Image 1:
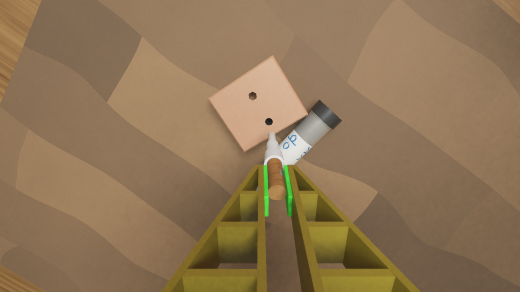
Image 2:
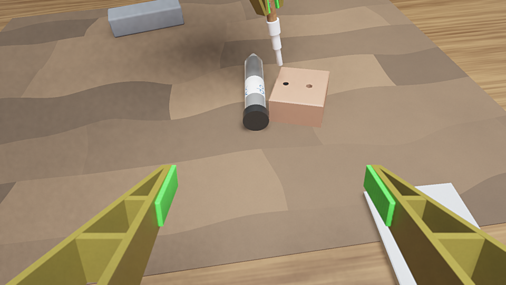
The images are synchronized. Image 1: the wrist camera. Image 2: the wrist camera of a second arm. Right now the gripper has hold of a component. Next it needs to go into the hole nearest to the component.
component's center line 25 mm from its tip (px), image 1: (273, 153)
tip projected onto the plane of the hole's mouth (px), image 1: (272, 128)
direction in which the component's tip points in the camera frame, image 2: [0.21, 0.73, 0.65]
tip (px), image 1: (271, 135)
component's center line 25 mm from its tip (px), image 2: (275, 36)
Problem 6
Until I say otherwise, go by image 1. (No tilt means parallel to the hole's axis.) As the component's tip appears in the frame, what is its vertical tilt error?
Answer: Tip tilted up
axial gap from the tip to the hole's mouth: 18 mm
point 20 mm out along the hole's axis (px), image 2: (286, 63)
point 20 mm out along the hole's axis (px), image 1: (267, 128)
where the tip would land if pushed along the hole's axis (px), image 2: (280, 82)
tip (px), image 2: (280, 64)
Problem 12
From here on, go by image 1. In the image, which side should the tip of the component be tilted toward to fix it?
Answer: Right
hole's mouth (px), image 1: (268, 121)
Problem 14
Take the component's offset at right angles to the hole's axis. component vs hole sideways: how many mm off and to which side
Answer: 2 mm, right
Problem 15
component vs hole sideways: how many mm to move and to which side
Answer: 2 mm, left
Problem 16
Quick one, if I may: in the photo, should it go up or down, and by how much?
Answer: Up, 4 mm
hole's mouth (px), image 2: (285, 83)
